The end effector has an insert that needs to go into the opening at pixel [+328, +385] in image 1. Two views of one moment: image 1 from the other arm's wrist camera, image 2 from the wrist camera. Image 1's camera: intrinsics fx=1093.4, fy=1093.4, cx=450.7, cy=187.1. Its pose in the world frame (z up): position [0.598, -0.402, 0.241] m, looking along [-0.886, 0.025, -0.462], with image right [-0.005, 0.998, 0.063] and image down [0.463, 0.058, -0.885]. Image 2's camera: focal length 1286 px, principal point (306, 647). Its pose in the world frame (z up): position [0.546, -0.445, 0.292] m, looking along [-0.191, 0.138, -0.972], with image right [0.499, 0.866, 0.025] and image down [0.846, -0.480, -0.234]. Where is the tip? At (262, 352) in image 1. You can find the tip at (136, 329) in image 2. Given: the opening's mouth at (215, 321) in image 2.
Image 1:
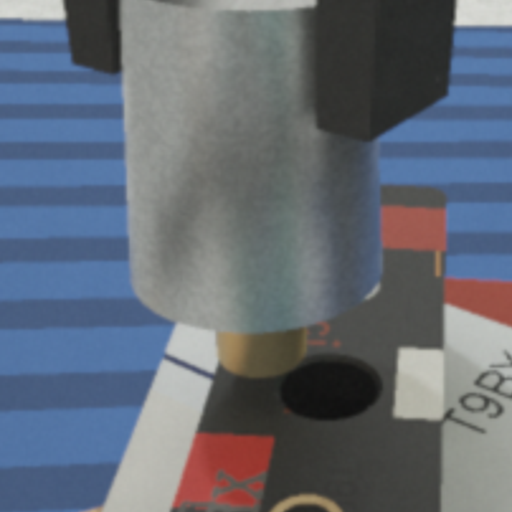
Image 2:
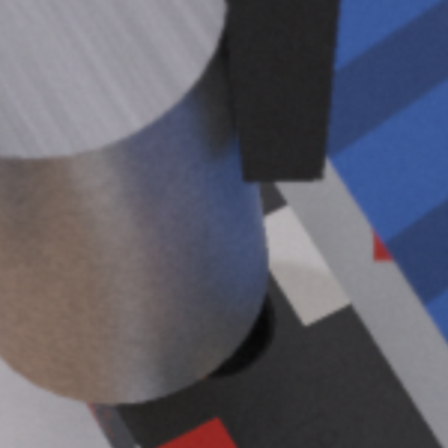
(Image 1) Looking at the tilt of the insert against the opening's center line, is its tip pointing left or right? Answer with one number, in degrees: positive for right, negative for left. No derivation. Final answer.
+0.8

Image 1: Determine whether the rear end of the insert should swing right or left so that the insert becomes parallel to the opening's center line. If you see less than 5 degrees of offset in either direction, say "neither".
neither

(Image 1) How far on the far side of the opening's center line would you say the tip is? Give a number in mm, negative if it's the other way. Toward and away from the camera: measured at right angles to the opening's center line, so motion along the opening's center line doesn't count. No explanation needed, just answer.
+3.4

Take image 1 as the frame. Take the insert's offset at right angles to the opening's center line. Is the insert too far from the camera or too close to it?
Too far from the camera, by 3.4 mm.

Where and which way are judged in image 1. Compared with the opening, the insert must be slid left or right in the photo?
Right

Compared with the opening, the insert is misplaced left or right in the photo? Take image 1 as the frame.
Left

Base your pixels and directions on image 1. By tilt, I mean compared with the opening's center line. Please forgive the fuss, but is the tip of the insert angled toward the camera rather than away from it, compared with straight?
Yes
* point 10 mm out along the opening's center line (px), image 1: (329, 327)
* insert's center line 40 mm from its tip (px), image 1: (252, 85)
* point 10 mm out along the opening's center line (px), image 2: (211, 280)
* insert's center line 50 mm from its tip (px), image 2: (53, 33)
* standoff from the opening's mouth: 3.4 mm
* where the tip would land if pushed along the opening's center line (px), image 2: (139, 342)
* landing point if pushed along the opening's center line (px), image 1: (262, 372)

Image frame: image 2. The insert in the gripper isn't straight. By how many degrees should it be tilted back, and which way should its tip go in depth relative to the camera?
1.8°, tip away from the camera

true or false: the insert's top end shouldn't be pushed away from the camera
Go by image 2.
true
